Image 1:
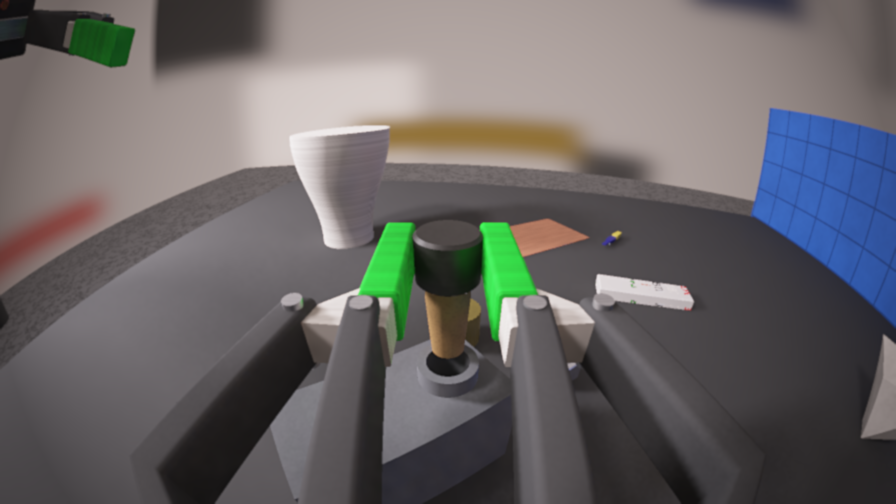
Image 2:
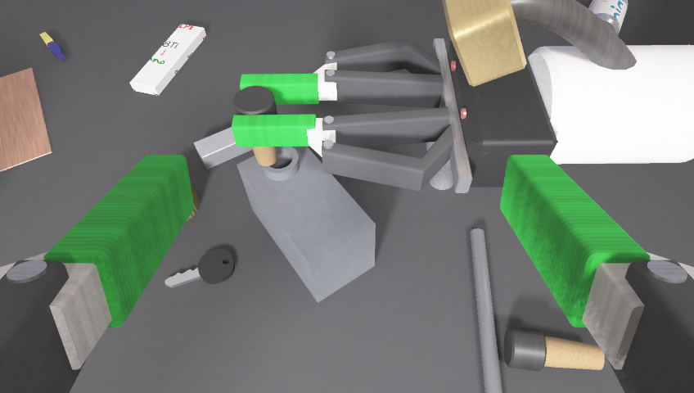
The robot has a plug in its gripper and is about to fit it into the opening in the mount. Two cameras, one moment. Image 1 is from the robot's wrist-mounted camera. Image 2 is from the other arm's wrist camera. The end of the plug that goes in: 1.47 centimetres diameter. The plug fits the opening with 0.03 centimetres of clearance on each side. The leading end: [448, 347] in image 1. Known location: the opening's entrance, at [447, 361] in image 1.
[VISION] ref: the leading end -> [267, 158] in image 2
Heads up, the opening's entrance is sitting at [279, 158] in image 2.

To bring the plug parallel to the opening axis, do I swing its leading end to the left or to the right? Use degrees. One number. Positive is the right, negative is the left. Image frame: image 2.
1.3

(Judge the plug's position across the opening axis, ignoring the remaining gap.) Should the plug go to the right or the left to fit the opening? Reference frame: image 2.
It should go to the right.

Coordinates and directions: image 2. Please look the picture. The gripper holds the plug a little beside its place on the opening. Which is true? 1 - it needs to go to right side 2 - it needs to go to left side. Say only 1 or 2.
1

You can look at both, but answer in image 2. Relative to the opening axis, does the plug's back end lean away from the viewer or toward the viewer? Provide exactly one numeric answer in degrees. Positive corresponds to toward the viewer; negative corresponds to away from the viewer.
0.7

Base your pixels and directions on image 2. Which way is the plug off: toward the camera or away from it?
Away from the camera, 1.9 mm.

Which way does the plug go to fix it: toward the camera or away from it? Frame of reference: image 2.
Toward the camera, 1.9 mm.
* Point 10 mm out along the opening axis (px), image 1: [448, 339]
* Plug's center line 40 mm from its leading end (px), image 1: [448, 247]
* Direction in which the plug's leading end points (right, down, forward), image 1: [0.00, 0.89, 0.45]
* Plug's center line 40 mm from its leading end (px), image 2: [255, 105]
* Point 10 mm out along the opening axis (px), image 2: [276, 146]
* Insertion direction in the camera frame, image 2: [0.04, 0.59, 0.80]
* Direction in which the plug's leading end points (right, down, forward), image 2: [0.01, 0.59, 0.81]
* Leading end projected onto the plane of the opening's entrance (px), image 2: [267, 158]
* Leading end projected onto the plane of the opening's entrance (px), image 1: [447, 347]
